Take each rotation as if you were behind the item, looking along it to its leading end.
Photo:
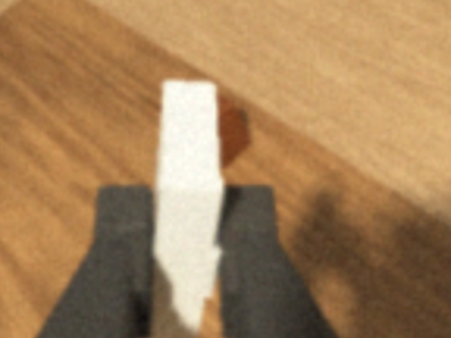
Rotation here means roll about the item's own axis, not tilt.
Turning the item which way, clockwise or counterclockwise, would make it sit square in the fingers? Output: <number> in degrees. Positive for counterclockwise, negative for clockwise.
5
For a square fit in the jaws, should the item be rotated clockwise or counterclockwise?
counterclockwise
